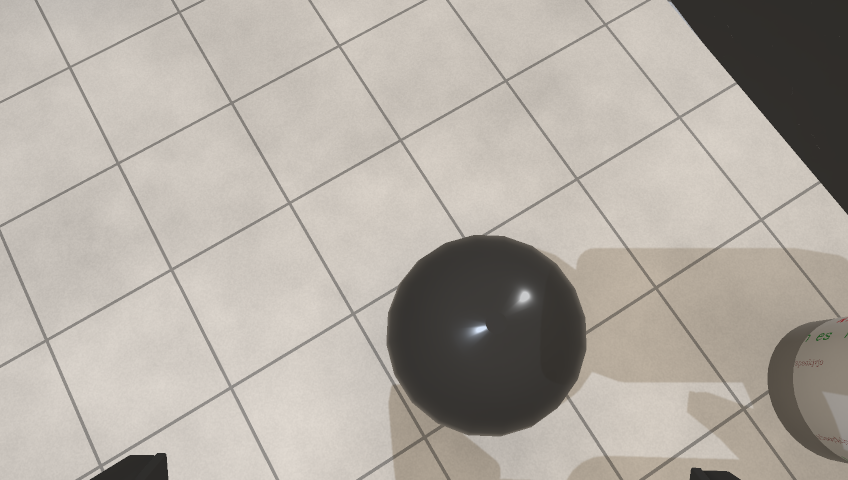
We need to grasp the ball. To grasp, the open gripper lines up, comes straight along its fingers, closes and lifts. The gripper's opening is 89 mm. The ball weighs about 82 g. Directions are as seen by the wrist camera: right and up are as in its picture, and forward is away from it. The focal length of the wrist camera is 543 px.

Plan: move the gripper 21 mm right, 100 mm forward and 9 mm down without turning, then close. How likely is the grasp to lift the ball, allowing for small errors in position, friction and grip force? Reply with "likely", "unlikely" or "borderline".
unlikely
